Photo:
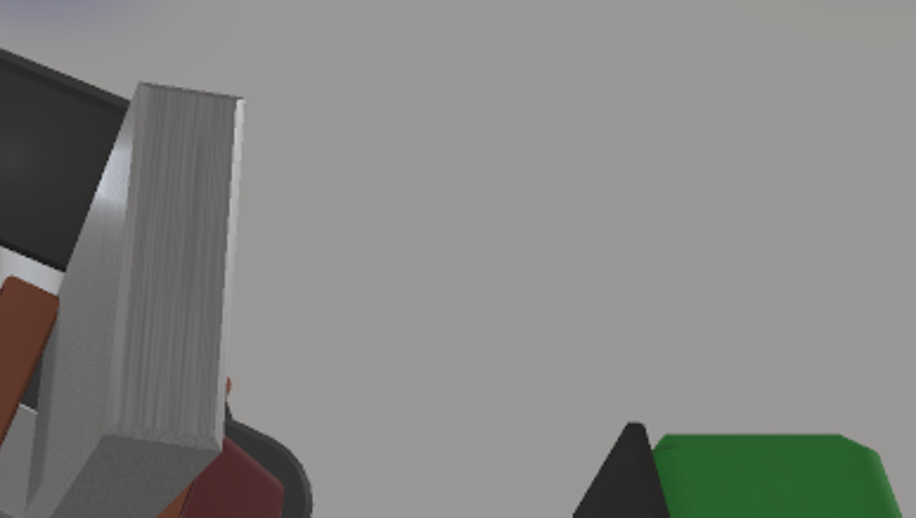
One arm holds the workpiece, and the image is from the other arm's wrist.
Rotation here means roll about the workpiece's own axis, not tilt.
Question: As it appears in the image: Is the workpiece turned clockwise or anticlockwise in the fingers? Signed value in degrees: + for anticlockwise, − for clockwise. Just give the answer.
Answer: 17

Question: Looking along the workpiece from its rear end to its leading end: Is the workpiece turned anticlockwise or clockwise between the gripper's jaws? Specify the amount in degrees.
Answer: Clockwise, 17°
